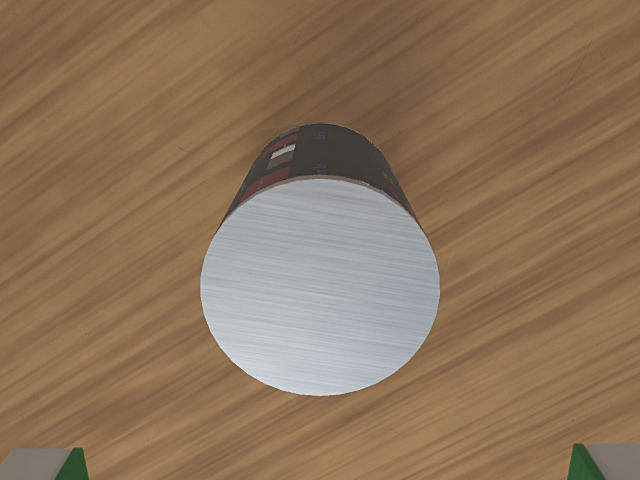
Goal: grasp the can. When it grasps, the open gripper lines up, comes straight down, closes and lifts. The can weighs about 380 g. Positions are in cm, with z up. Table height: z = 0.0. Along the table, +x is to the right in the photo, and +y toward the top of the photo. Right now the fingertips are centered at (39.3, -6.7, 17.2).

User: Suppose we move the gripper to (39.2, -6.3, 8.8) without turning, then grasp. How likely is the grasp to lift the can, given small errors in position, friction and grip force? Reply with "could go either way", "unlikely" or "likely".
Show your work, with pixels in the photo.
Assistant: Open fingertips: (180, 289) and (464, 285)
Their height above the table: 8.8 cm
Way in: clear.
The fingers overlap it by 2.2 cm from their tips.
Width at the pads: 7.3 cm
Once gripped, the pads press on it head-on.
Weight: about 380 g
Center of mass: (320, 235), 0.8 cm horizontally from the middle of where it's gripped
The pads can hold that.
Answer: likely
